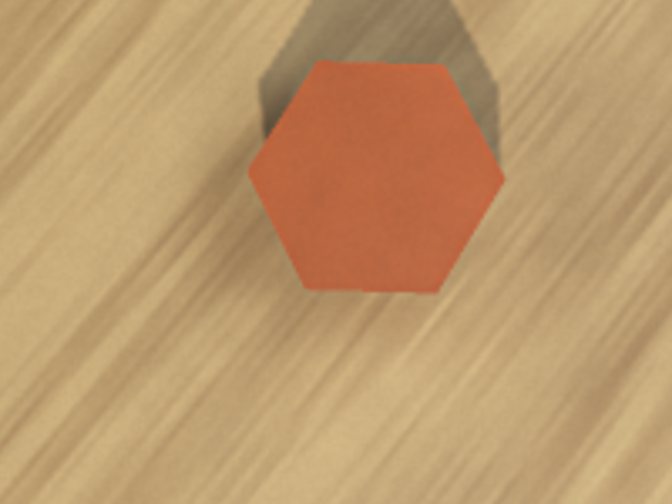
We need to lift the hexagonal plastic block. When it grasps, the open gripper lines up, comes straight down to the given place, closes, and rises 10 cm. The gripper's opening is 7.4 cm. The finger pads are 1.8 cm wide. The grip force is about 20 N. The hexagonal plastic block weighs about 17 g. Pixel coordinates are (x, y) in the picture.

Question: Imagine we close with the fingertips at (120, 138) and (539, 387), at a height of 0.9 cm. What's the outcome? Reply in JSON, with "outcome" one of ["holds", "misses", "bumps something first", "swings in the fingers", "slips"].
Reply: {"outcome": "holds"}
